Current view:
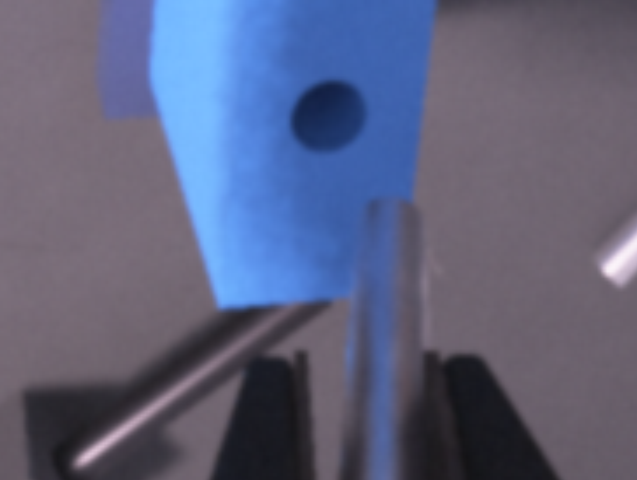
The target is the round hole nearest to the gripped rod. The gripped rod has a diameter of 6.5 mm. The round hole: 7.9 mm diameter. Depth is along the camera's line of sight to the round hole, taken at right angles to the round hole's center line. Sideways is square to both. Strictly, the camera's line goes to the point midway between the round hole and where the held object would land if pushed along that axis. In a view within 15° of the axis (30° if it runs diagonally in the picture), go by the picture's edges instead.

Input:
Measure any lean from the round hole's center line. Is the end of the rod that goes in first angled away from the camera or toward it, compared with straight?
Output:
away
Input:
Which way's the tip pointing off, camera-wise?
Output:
Away from the camera.
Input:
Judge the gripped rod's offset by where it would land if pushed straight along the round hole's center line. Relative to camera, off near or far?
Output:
Far
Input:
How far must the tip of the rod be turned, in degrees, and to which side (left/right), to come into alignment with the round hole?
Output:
17.4 degrees, left
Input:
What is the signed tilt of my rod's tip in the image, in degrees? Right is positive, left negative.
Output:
17.4°
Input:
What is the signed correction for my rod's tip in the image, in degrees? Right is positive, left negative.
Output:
-17.4°
